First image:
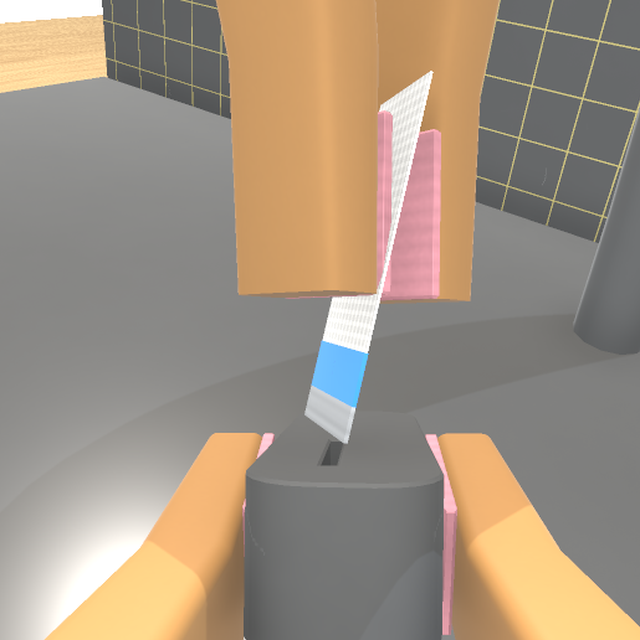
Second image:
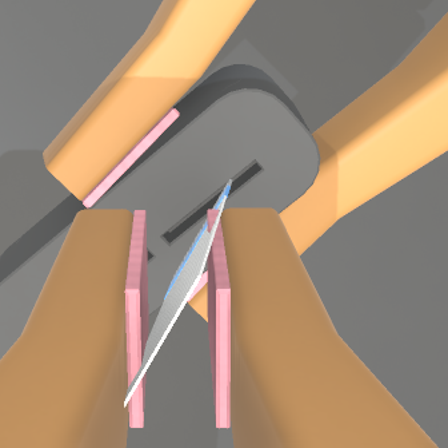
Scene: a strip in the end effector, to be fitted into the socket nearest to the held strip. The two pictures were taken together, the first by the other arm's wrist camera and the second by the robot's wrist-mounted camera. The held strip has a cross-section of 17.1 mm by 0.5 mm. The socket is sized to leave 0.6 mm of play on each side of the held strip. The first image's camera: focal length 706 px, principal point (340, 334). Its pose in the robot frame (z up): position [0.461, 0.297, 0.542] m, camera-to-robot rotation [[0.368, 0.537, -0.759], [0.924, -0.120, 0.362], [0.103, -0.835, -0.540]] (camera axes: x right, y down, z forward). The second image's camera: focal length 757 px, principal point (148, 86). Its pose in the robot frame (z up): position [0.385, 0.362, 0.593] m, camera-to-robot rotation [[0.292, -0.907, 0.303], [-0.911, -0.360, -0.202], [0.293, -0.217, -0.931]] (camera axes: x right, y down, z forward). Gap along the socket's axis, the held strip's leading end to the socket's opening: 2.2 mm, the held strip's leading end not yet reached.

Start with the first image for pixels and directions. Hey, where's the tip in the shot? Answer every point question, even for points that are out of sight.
(323, 427)
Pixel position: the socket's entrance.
(333, 450)
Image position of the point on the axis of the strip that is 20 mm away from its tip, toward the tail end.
(361, 264)
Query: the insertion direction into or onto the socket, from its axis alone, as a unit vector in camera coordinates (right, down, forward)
[-0.01, 1.00, 0.00]
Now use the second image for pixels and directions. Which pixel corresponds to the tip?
(203, 228)
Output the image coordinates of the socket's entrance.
(211, 203)
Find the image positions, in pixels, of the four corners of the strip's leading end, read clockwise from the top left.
(228, 180), (231, 181), (177, 275), (174, 273)
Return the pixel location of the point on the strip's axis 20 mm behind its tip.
(185, 274)
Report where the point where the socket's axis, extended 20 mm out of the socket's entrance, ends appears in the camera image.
(219, 268)
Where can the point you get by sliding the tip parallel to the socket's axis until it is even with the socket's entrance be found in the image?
(202, 221)
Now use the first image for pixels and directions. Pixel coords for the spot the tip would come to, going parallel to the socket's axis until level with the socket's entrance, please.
(323, 446)
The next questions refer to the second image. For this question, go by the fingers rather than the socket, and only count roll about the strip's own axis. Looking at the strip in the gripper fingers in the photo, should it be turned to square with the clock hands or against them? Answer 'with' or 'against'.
against
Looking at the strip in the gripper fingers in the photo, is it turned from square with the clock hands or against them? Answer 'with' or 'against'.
with
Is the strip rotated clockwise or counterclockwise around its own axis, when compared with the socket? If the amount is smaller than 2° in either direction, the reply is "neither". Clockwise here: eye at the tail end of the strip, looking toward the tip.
counterclockwise
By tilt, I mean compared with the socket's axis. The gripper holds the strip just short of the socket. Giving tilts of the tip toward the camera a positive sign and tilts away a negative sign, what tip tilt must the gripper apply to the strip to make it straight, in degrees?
+10°
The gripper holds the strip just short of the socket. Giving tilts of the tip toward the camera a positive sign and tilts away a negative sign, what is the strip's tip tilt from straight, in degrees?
-10°
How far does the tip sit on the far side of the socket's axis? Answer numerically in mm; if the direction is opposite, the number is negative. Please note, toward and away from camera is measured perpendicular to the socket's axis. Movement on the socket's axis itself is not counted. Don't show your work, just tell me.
+3
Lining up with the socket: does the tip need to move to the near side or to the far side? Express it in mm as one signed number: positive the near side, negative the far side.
+3
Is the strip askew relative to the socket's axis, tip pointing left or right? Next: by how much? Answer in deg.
7° right
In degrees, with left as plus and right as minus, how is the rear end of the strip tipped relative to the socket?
+7°
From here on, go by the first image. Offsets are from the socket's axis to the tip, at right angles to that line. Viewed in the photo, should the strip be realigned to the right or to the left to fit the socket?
Right
